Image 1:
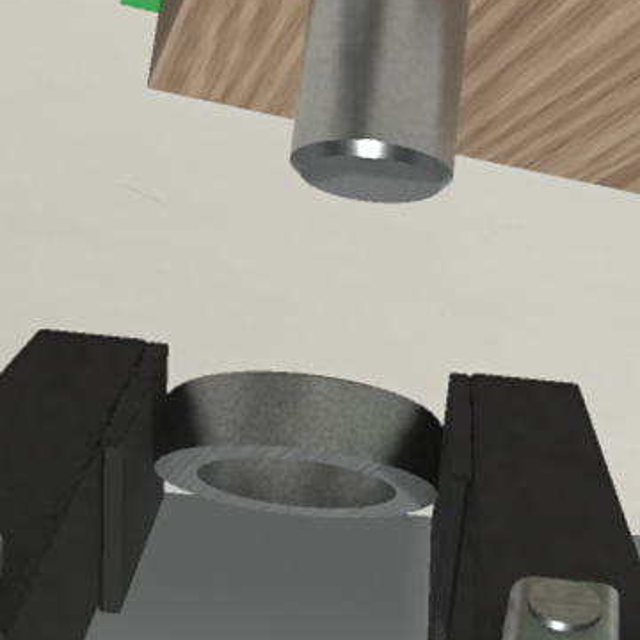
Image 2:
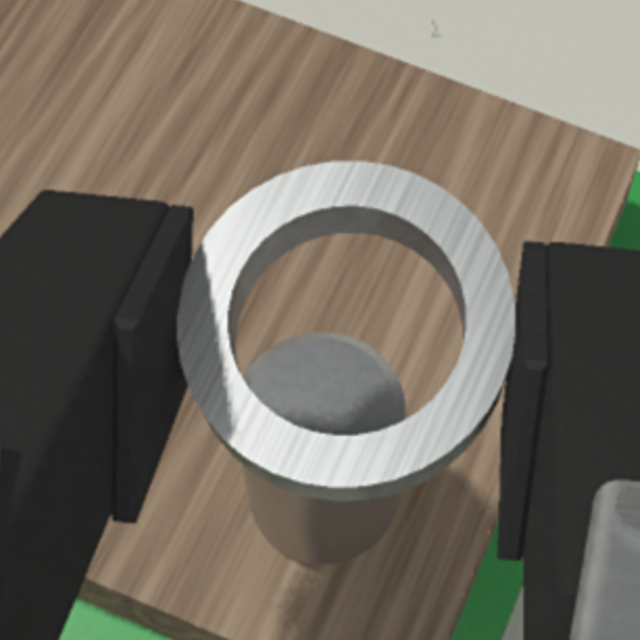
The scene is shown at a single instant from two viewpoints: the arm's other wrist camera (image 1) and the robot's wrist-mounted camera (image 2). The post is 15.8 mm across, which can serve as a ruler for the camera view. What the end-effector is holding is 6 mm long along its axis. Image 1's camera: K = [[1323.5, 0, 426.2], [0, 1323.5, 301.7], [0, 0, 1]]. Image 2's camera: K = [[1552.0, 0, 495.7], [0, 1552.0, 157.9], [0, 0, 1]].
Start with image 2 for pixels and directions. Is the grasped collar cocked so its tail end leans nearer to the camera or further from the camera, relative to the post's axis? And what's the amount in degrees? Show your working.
If it were straight, the grasped collar would be seen about 23° from end-on
It's seen about 15° from end-on
Its tail end leans 23 - 15 = 8° nearer to the camera, so its leading end points further from the camera
So: 8° nearer

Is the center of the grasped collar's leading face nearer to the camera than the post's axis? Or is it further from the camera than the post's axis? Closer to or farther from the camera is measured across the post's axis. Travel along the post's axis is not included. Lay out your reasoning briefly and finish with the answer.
Image 2: leading end at (350, 340), post at (319, 407)
Image 1: leading end at (305, 415), post at (370, 180)
Let g be the gap along the axis, d the offset away from image 2's camera, and s the offset to the right in image 2
s ≈ 2.8 mm
In image 2 it looks 4.9 mm out along the axis: 0.36 g + 0.93 d - 0.03 s = 4.9
In image 1 it looks 21.3 mm out along the axis: 0.95 g + 0.31 d + 0.06 s = 21.3
Solving: g = 23.5 mm, d = -3.7 mm
So: Nearer

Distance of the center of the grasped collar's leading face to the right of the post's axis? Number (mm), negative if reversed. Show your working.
Leading end at (350, 340), post at (319, 407)
Gap along the axis ≈ 23.5 mm
Pushed straight on, it lands at (352, 444)
Its miss has a component of 30.8 px to the right
Scale that way ≈ 11.14 px/mm
Offset = 30.8 / 11.14 = 2.8 mm
So: 2.8

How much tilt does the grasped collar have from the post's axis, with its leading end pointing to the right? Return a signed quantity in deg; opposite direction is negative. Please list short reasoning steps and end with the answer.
Leading end at (350, 340)
10 mm back along its center line: (345, 302)
If it were straight, that would be at (348, 284)
The difference has a component of 4.2 px to the left
At about 14.15 px/mm, that's 4.2 / 14.15 = 0.3 mm
Its tail end leans asin(0.3 / 10) = 2° that way, so its leading end points to the right
So: 2
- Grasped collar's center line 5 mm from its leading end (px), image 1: (298, 470)
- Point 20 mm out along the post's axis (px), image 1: (347, 386)
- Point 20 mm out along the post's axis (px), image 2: (313, 316)
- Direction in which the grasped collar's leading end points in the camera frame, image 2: [-0.06, 0.37, 0.93]
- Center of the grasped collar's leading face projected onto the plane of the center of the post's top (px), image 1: (334, 165)

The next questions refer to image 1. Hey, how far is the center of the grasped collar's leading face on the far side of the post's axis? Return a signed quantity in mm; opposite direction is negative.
-3.0

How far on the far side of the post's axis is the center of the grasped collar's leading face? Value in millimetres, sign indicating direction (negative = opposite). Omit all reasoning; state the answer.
-3.0

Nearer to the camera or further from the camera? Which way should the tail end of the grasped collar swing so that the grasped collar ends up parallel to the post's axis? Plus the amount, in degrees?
8° further

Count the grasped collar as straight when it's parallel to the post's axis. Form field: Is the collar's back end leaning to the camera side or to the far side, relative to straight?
The back end leans 8° to the camera side.

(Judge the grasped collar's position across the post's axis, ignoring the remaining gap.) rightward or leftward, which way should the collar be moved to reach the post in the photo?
rightward
